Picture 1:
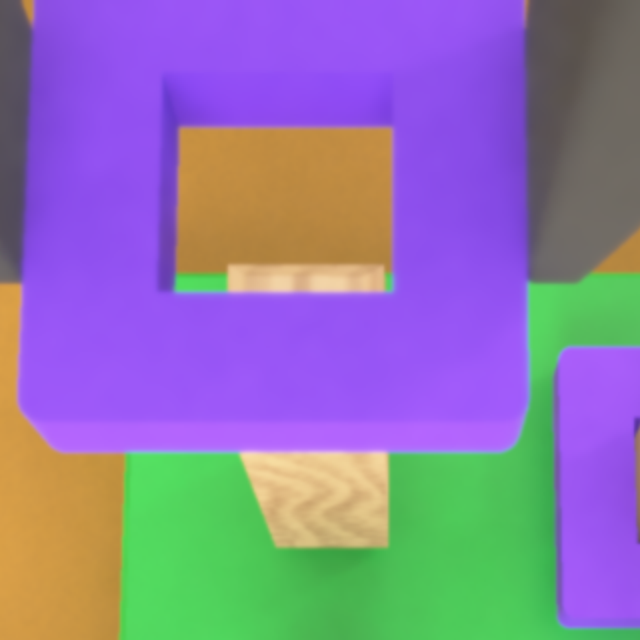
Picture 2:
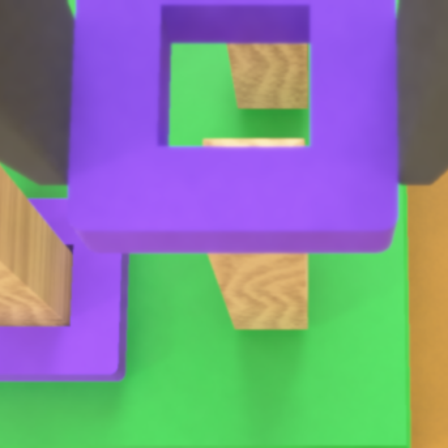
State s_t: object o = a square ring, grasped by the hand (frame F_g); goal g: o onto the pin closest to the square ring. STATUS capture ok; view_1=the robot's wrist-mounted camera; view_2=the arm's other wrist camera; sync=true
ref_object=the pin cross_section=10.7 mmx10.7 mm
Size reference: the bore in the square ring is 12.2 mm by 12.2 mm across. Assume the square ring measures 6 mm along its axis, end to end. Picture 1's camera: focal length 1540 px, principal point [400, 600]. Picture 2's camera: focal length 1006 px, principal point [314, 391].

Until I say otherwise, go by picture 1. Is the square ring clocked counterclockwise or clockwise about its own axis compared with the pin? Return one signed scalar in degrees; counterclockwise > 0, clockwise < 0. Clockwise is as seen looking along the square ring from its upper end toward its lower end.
0
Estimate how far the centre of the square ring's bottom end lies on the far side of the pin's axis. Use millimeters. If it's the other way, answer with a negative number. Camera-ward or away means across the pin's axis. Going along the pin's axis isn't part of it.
0
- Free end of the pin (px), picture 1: [304, 332]
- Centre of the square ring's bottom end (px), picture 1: [285, 228]
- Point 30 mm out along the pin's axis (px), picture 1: [266, 120]
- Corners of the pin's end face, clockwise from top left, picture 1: [246, 276], [363, 276], [362, 389], [244, 389]
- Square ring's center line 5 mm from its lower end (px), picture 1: [278, 190]
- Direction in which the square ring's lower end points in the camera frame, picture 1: [0.00, 0.16, 0.99]
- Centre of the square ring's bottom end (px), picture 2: [240, 109]
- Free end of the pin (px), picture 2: [252, 182]
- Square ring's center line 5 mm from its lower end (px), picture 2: [235, 82]
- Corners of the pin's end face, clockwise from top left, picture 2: [214, 146], [290, 146], [290, 219], [213, 219]
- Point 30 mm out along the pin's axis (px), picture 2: [227, 35]
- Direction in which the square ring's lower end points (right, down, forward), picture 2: [0.00, 0.16, 0.99]
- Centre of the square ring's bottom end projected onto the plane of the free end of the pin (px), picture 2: [252, 181]
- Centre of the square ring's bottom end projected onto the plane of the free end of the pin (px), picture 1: [304, 333]
